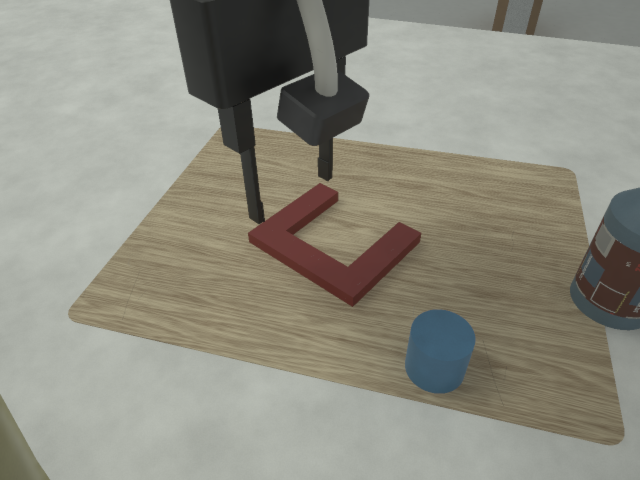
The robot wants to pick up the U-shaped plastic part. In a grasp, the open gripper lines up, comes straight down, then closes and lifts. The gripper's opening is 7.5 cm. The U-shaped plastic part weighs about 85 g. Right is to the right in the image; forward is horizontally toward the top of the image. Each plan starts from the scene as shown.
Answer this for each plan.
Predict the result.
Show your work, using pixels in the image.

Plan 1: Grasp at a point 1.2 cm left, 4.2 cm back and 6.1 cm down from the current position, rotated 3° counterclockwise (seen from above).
Open fingertips: [249, 308] and [308, 259]
Their height above the table: 0.9 cm
Way in: a finger hits the U-shaped plastic part at [303, 254].
Answer: A finger hits the U-shaped plastic part on the way in.

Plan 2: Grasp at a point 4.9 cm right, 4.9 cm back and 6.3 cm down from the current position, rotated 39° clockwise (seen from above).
Open fingertips: [307, 293] and [393, 284]
Their height above the table: 0.8 cm
Way in: clear.
The fingers overlap it by 0.5 cm from their tips.
They meet a corner or a slope.
That's too steep for friction to hold.
Answer: It slips out as the fingers close.

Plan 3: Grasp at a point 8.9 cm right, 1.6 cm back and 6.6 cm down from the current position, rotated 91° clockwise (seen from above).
Open fingertips: [361, 245] and [425, 284]
Their height above the table: 0.5 cm
Way in: clear.
The fingers overlap it by 0.7 cm from their tips.
Width at the pads: 2.5 cm
Once gripped, the pads press on it head-on.
Weight: about 85 g
Center of mass: [327, 243], 5.5 cm horizontally from the middle of where it's gripped
The pads can hold that.
Answer: It's held firmly, and lifts cleanly.

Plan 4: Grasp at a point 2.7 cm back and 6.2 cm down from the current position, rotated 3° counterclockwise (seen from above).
Open fingertips: [266, 294] and [321, 248]
Their height above the table: 0.9 cm
Way in: clear.
The fingers overlap it by 0.4 cm from their tips.
Width at the pads: 2.5 cm
Once gripped, the pads press on it head-on.
Weight: about 85 g
Center of mass: [327, 243], 3.1 cm horizontally from the middle of where it's gripped
The pads can hold that.
Answer: It's held firmly, and lifts cleanly.

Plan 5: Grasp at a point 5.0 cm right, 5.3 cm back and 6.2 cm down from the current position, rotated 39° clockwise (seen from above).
Open fingertips: [309, 296] and [395, 287]
Their height above the table: 0.9 cm
Way in: clear.
The fingers overlap it by 0.3 cm from their tips.
They meet a corner or a slope.
That's too steep for friction to hold.
Answer: It slips out as the fingers close.
